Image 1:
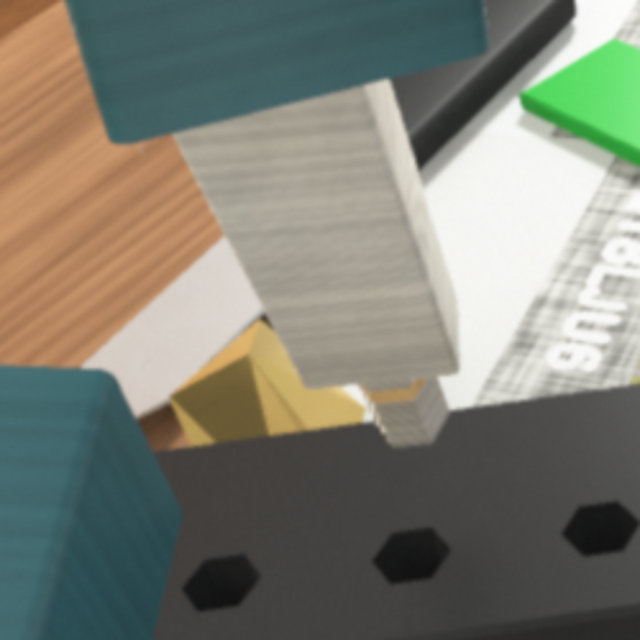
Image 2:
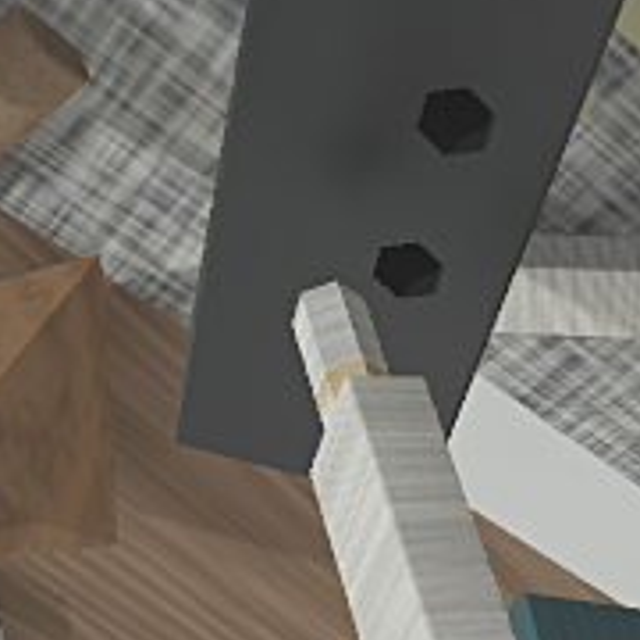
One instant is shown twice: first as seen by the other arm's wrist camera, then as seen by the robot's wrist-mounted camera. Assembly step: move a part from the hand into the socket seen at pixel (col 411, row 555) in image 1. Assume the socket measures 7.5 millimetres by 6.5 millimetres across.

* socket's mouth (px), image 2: (408, 271)
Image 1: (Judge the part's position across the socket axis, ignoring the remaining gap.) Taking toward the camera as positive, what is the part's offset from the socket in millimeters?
-6.8 mm
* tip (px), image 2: (327, 308)
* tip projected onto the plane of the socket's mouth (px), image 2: (340, 233)
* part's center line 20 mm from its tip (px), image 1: (368, 311)
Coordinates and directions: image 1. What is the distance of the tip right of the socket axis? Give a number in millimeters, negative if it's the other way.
3.4
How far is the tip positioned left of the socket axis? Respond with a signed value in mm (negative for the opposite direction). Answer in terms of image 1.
-3.4
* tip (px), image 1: (412, 416)
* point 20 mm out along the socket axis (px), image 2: (387, 417)
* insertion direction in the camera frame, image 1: [0.09, 0.76, 0.65]
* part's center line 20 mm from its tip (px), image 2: (381, 475)
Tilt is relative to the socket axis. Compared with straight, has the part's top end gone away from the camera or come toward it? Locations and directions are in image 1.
Toward
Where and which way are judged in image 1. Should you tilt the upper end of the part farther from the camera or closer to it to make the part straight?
farther
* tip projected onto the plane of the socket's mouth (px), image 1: (433, 495)
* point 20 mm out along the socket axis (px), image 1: (366, 397)
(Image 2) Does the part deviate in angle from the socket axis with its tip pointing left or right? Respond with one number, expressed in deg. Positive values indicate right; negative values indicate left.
-21
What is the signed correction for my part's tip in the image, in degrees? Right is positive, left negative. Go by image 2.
21°
